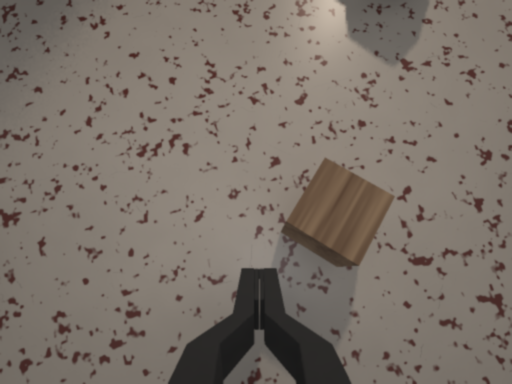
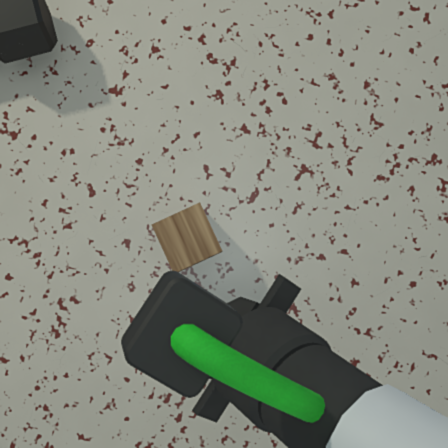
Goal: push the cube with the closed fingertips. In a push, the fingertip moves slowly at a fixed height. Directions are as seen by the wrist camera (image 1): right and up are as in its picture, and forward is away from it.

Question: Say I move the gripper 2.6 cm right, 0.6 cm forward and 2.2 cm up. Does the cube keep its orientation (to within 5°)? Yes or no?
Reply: Yes

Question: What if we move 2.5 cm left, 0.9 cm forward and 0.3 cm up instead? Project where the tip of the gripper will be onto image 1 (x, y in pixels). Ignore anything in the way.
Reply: (207, 272)

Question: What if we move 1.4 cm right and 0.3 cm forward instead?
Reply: (288, 281)

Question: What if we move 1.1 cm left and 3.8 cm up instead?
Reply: (233, 199)

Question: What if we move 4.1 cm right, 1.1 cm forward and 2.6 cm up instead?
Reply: (342, 223)
